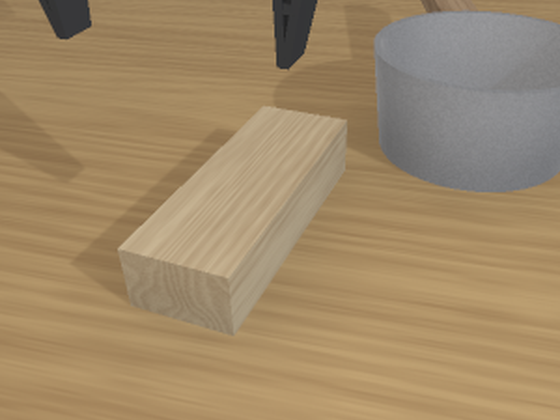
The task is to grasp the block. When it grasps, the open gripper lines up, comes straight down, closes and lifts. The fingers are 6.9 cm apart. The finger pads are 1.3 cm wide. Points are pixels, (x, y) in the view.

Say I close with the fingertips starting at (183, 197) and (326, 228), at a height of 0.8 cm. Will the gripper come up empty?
No
